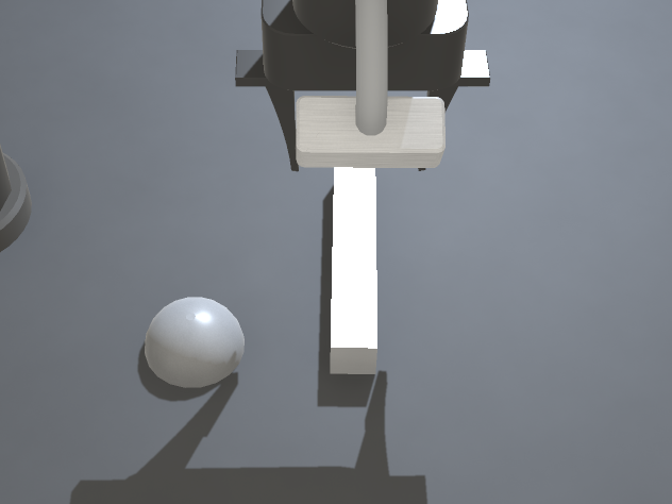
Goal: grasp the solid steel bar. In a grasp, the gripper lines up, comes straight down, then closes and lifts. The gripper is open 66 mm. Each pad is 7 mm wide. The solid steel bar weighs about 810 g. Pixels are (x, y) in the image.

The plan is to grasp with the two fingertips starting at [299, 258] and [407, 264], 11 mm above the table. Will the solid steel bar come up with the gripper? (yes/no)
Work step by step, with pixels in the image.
Way in: clear.
The fingers overlap it by 15 mm from their tips.
Width at the pads: 26 mm
Once gripped, the pads press on it head-on.
Weight: about 810 g
Center of mass: [353, 259], 1 mm horizontally from the middle of where it's gripped
The pads can hold that.
Answer: yes
